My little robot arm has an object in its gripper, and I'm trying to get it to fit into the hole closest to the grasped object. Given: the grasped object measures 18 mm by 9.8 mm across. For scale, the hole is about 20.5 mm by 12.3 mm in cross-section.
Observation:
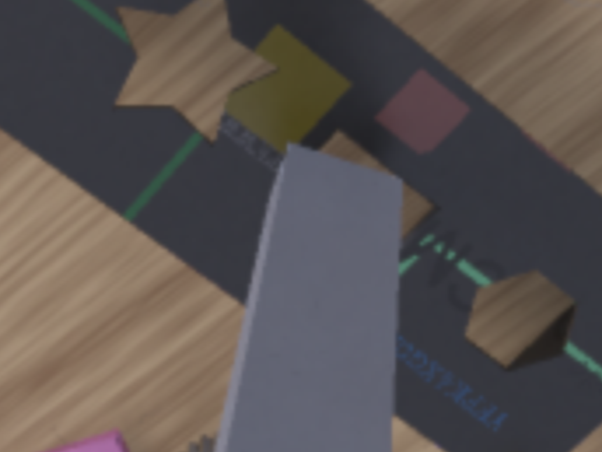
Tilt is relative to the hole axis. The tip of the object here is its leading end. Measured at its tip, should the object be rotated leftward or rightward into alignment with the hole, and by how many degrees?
Leftward, 5°

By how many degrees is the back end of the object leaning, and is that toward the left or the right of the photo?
5°, toward the left.

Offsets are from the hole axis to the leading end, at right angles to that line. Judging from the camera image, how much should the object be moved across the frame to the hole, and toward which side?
4 mm toward the right

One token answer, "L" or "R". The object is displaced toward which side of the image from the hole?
L

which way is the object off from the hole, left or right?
left

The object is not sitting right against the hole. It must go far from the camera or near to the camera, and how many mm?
Far from the camera, by 6 mm.

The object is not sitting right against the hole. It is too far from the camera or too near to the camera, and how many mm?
Too near to the camera, by 6 mm.

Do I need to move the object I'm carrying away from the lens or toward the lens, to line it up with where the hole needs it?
I need to move it away from the lens.

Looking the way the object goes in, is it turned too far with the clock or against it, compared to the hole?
Against it

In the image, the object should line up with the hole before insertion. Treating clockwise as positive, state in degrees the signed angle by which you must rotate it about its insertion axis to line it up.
+22°

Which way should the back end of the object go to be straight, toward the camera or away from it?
Toward the camera, by 4°.

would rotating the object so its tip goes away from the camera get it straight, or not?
yes
